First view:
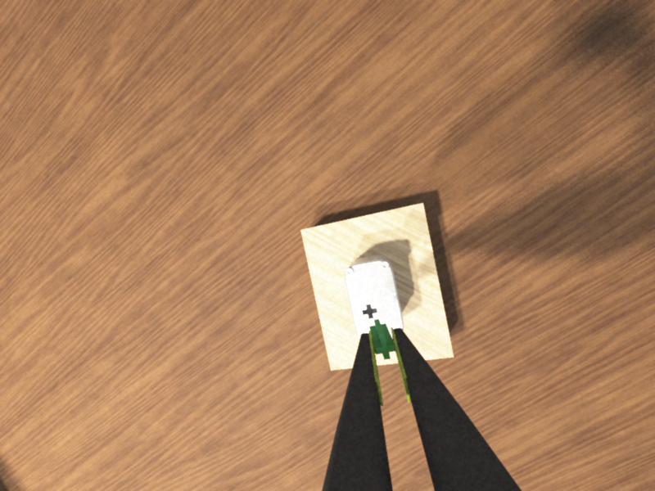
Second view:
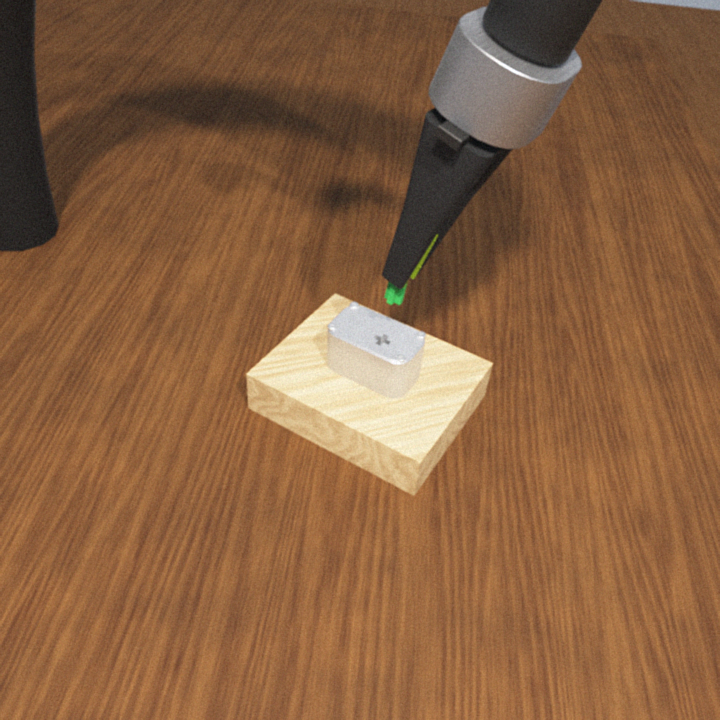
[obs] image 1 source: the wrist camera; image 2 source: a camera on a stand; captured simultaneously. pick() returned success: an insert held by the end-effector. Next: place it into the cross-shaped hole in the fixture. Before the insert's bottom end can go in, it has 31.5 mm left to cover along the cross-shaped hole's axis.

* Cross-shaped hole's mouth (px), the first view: (369, 311)
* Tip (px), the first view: (377, 326)
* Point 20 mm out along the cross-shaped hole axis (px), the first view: (368, 320)
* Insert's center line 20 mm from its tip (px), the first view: (382, 340)
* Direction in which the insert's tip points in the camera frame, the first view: [0.05, -0.11, 0.99]
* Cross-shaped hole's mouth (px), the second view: (382, 339)
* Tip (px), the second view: (393, 300)
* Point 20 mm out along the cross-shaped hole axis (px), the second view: (384, 317)
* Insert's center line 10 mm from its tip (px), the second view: (396, 288)
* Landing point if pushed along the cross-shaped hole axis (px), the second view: (388, 335)
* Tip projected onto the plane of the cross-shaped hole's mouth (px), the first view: (377, 312)
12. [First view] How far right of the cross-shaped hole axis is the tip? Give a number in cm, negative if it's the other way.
0.66
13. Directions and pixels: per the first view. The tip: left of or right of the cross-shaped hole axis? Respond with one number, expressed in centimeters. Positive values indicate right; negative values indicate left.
0.66
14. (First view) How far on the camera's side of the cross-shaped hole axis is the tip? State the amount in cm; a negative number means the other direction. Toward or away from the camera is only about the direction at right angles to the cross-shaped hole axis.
-0.02
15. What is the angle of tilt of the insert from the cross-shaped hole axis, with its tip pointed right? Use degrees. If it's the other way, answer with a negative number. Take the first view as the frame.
-8
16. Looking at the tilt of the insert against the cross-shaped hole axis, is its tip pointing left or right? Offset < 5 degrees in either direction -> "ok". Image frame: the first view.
Left
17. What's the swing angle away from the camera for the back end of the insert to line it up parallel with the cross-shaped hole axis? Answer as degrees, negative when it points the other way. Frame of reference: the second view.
-5
